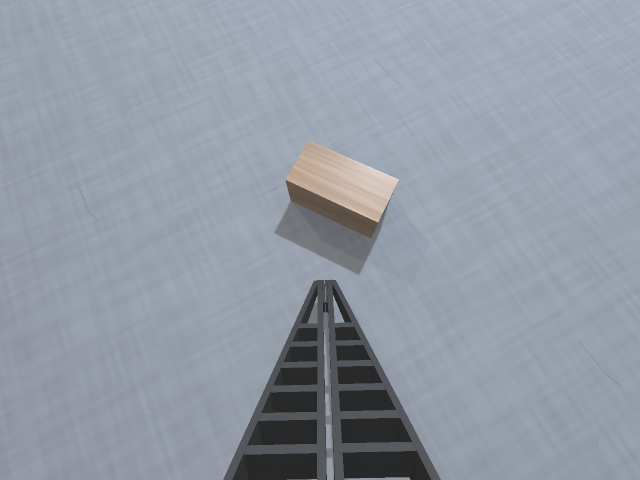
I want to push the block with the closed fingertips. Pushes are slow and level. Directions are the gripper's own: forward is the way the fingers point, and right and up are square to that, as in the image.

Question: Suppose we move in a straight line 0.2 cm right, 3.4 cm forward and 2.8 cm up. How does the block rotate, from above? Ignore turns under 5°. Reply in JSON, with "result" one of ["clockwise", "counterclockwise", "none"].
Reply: {"result": "clockwise"}

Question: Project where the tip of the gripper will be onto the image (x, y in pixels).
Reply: (325, 196)

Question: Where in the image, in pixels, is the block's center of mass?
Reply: (340, 191)

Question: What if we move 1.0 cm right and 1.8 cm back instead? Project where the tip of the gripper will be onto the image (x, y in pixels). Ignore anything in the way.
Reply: (350, 313)
